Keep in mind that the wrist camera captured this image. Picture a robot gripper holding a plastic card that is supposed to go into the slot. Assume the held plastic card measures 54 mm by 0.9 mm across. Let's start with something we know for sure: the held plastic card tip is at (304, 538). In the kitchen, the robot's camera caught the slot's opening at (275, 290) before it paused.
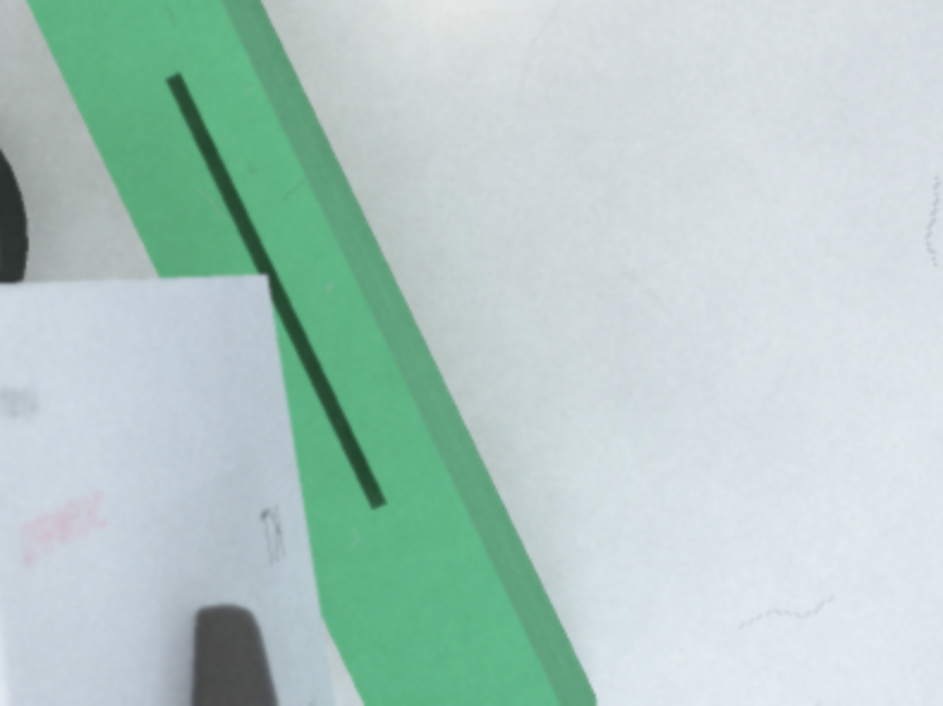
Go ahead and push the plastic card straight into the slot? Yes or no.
No. Swing the plastic card's tail end 5 degrees right and 8 degrees toward the bottom of the picture, pivoting on its leading end. Twist it 15 degrees counterclockwise, as seen from its tail end. Move the plastic card 6 mm left and 22 mm toward the top of the picture. Then guide it straight in.
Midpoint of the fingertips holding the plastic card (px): (190, 619)
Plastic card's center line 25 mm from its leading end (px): (253, 583)
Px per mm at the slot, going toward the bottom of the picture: 8.6
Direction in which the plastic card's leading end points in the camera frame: [0.24, 0.08, 0.97]
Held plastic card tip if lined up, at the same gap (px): (249, 325)
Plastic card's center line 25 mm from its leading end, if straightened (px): (275, 624)
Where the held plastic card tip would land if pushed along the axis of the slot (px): (324, 478)
